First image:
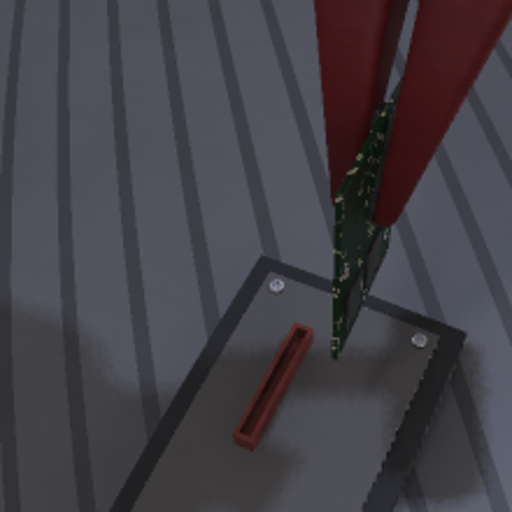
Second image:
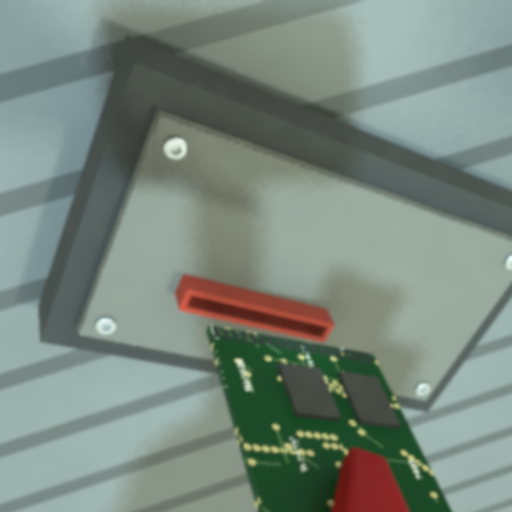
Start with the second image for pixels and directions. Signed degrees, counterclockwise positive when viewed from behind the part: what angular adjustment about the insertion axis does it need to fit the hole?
-3
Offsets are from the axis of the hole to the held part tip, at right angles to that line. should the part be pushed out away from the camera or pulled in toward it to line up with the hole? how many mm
pushed out away from the camera, 25.3 mm
